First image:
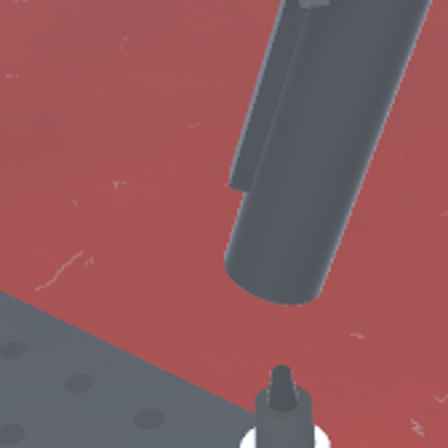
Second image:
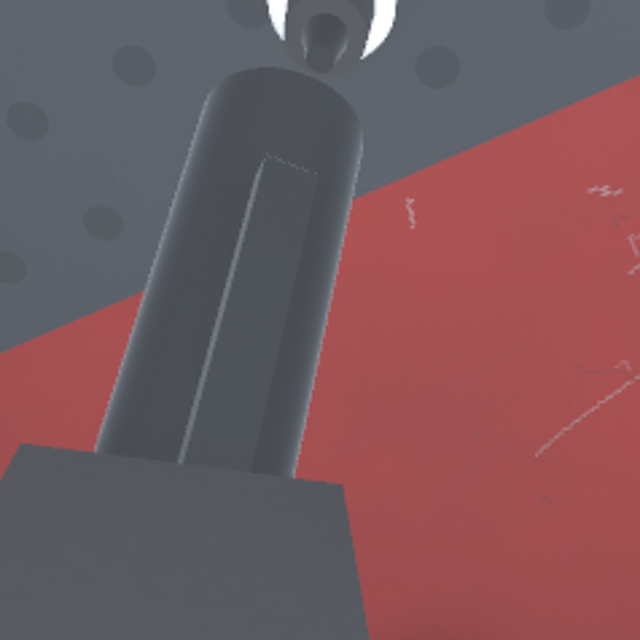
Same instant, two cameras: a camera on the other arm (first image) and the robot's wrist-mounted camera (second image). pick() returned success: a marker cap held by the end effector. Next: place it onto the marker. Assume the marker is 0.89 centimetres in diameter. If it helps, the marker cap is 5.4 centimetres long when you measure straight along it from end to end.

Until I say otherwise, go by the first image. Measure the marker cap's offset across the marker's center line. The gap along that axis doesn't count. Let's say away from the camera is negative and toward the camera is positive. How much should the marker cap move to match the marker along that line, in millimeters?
-1.9 mm
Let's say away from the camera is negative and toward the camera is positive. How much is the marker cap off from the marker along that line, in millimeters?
+1.9 mm
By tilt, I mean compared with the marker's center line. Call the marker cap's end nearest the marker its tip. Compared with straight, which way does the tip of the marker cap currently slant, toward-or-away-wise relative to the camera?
Toward the camera
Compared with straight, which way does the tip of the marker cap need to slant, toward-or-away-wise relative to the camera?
Away from the camera
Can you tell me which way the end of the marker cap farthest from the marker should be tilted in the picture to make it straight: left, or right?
Left
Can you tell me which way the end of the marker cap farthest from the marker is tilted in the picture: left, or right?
Right
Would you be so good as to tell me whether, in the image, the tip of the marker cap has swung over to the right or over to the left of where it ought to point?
It has swung 19.4° over to the left.
